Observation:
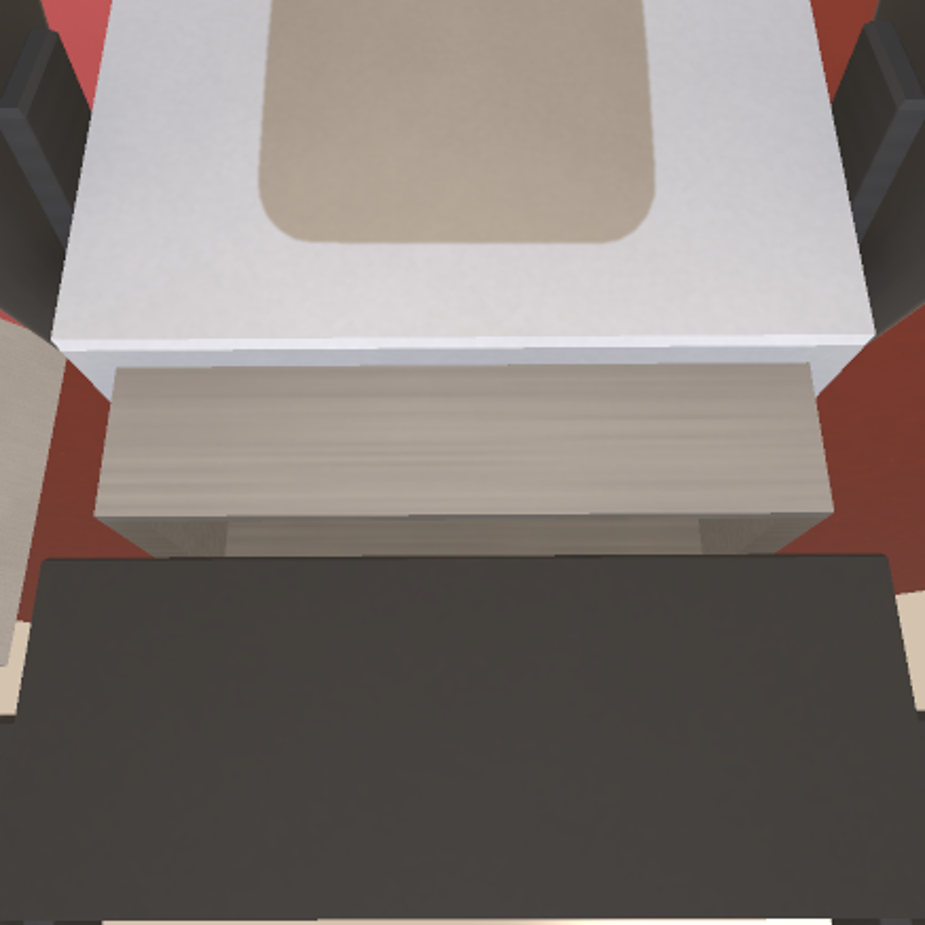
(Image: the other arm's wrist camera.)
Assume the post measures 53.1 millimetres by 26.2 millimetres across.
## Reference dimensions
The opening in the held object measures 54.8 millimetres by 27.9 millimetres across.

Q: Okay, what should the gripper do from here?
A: It's lined up and straight, so push it straight on.

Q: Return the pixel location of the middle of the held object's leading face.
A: [463, 594]

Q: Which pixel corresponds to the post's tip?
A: [463, 554]

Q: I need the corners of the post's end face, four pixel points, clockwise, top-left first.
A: [93, 516], [834, 512], [733, 581], [194, 584]

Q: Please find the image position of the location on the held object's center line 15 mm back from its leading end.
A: [464, 789]

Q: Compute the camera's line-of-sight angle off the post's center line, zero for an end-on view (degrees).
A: 78°

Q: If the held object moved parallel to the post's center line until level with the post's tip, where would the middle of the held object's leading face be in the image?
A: [463, 554]

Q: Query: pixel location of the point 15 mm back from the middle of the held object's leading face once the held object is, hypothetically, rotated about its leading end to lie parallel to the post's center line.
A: [464, 789]

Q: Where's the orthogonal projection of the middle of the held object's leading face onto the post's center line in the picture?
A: [463, 594]
